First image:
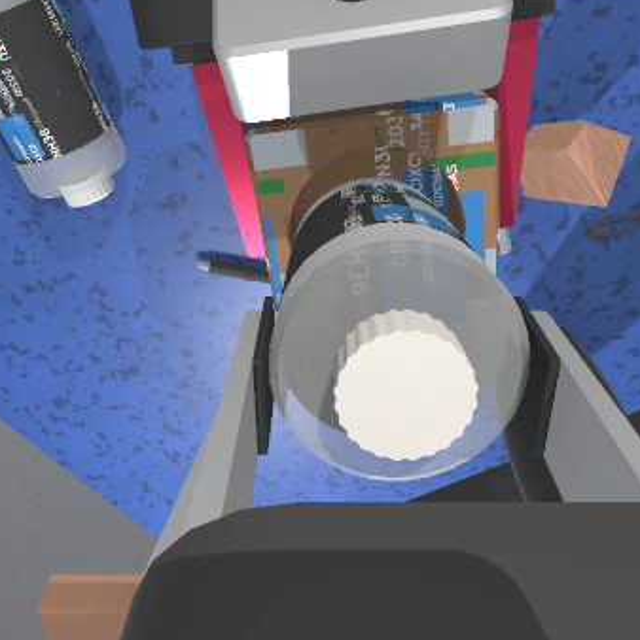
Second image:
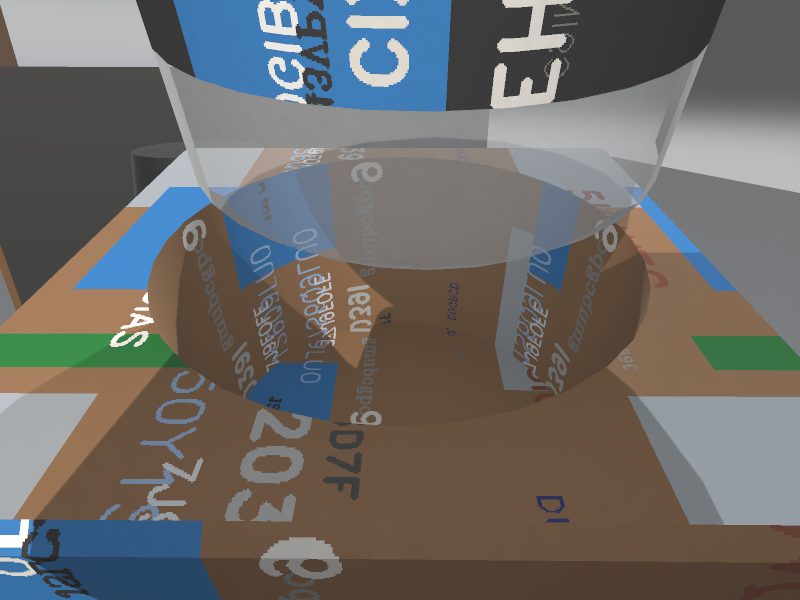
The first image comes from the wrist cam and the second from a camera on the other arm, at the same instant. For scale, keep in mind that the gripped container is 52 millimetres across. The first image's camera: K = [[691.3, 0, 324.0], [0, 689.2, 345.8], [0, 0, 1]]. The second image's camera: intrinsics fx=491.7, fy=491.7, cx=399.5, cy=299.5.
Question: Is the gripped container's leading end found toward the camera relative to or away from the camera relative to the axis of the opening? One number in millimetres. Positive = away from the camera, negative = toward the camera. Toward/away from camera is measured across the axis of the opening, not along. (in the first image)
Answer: 3.1
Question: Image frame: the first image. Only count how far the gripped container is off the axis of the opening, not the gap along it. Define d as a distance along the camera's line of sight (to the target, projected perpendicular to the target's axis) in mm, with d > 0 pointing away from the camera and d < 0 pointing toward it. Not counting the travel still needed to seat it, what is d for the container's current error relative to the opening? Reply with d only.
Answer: 3.1
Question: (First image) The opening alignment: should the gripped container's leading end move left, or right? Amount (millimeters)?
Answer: right, 3.1 mm
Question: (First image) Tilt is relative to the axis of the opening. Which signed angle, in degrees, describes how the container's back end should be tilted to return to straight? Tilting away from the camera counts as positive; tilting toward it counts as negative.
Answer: +7.2°
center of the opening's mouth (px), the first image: (377, 235)
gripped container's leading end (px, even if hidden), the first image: (371, 257)
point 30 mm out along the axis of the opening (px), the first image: (383, 267)
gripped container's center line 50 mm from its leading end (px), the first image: (382, 302)
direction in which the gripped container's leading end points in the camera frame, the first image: [0.01, -0.35, 0.94]
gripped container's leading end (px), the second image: (421, 141)
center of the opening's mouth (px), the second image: (398, 240)
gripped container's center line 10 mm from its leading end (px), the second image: (423, 52)
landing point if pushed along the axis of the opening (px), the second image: (419, 228)
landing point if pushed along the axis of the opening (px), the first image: (369, 245)
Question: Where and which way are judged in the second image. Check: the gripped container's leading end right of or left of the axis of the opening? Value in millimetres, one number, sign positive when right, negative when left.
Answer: 2.8
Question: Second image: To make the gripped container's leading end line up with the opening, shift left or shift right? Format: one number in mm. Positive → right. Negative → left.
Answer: -2.8
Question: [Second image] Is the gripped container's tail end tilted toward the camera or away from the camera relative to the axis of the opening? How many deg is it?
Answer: toward, 7.3 deg
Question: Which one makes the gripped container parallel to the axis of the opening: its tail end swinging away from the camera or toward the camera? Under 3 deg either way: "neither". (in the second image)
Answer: away
